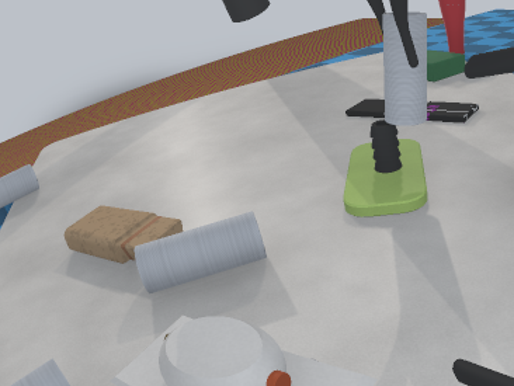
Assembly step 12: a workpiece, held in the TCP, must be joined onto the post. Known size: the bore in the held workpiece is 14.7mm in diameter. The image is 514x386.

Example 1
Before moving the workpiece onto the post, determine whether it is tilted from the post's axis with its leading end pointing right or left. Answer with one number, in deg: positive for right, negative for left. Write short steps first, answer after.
Leading end at (405, 119)
30 mm back along its center line: (405, 58)
If it were straight, that would be at (398, 59)
The difference has a component of 6.5 px right
At about 2.15 px/mm, that's 6.5 / 2.15 = 3.0 mm
Its rear end leans asin(3.0 / 30) = 6° that way, so its leading end points left
So: -6
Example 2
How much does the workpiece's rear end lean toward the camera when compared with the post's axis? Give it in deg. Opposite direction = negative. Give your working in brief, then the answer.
If it were straight, the workpiece would be seen about 71° from end-on
It's seen about 73° from end-on
Its rear end leans 73 - 71 = 2° away from the camera, so its leading end points toward the camera
So: -2
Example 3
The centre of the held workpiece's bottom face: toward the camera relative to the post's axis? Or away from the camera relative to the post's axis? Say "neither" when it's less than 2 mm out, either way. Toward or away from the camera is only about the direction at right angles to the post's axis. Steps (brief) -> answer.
Leading end at (405, 119), post at (382, 123)
Gap along the axis ≈ 1.8 mm
Pushed straight on, it lands at (406, 123)
Its miss has a component of 3.0 px toward the camera
Scale that way ≈ 0.66 px/mm
Offset = 3.0 / 0.66 = 4.5 mm
So: toward
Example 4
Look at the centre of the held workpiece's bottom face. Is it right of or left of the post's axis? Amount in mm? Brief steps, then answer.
Leading end at (405, 119), post at (382, 123)
Gap along the axis ≈ 1.8 mm
Pushed straight on, it lands at (406, 123)
Its miss has a component of 23.4 px right
Scale that way ≈ 2.05 px/mm
Offset = 23.4 / 2.05 = 11.4 mm
So: right, 11.4 mm
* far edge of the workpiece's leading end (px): (404, 114)
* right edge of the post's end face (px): (393, 121)
